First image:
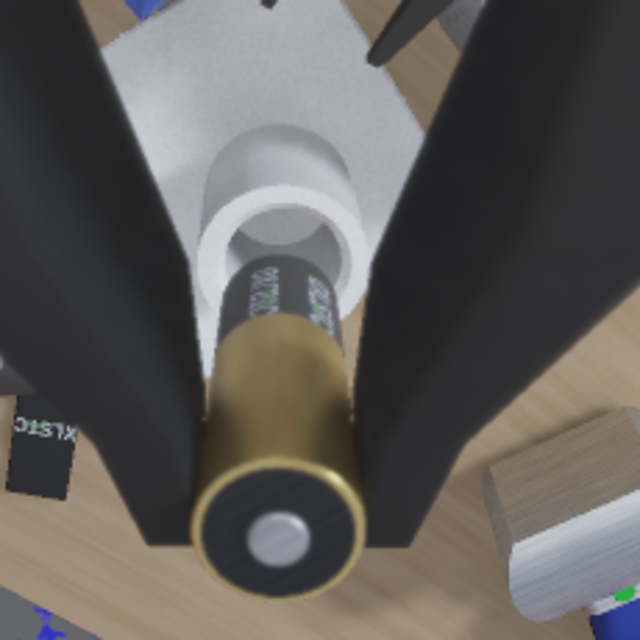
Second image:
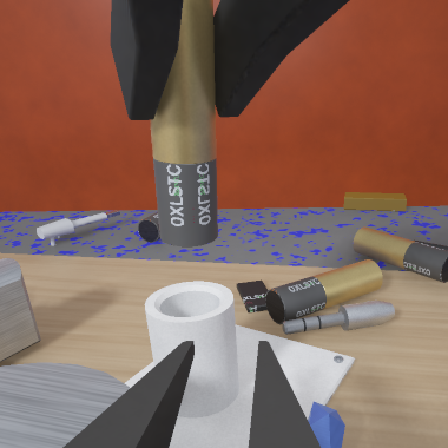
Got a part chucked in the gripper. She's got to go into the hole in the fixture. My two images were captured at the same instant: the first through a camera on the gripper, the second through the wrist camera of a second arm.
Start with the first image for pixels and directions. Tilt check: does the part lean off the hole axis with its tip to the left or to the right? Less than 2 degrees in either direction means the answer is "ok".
ok
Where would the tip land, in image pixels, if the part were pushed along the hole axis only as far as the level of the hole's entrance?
(276, 250)
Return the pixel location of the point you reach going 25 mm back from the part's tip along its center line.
(279, 374)
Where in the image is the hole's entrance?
(283, 265)
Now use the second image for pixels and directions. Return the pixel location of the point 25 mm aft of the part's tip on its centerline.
(185, 157)
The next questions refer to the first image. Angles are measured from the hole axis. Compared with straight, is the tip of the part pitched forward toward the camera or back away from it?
The tip is pitched back away from the camera.
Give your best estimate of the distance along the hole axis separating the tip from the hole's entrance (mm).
24.1
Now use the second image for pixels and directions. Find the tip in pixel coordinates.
(189, 236)
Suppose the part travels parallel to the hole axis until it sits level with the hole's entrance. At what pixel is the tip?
(196, 302)
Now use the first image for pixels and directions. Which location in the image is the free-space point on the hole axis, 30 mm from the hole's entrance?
(288, 342)
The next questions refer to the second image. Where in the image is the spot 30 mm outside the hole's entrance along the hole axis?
(180, 216)
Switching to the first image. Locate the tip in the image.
(279, 308)
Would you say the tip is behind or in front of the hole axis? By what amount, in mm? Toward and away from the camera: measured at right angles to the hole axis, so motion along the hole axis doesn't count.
3.1 mm in front
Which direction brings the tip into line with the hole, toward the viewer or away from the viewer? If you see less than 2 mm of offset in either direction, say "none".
away
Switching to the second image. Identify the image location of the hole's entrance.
(189, 299)
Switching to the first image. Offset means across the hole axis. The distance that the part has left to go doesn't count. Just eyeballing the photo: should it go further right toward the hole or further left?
It should go further right.
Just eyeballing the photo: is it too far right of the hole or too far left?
It's too far left.
